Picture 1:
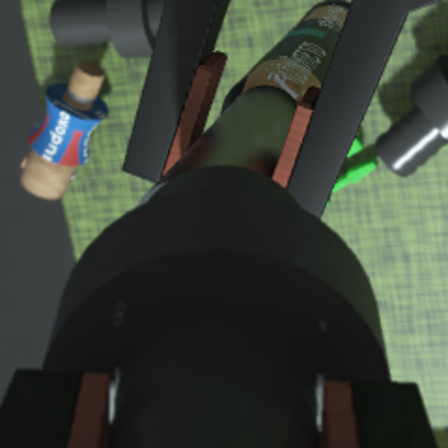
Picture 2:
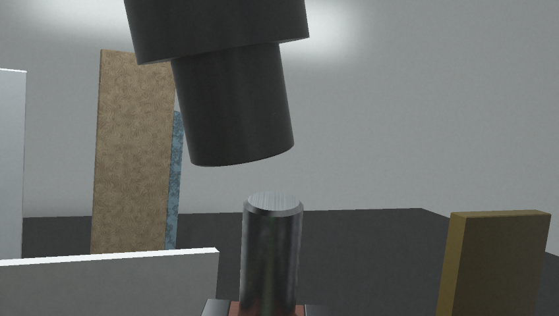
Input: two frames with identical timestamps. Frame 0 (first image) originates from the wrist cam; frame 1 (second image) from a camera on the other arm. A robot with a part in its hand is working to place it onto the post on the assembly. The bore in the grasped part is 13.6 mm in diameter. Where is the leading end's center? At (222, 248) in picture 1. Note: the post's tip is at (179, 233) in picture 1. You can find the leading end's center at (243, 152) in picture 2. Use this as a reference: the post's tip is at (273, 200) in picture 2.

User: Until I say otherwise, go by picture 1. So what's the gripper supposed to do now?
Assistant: Swing the part's rear end 10 degrees to the left and 8 degrees toward the top of the picture, pivoting on its leading end. Move the part 7.5 mm to the left and 2.2 mm toward the bottom of the picture. Then slide it straight on.
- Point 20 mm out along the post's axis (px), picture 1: (135, 290)
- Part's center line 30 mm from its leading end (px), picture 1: (216, 397)
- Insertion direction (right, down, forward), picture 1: [0.17, -0.13, 0.98]
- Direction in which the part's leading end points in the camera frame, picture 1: [-0.01, -0.27, 0.96]
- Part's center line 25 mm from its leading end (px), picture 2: (219, 18)
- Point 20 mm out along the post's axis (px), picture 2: (279, 105)
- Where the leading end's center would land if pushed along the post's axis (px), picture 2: (240, 207)
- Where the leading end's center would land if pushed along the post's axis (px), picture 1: (241, 219)
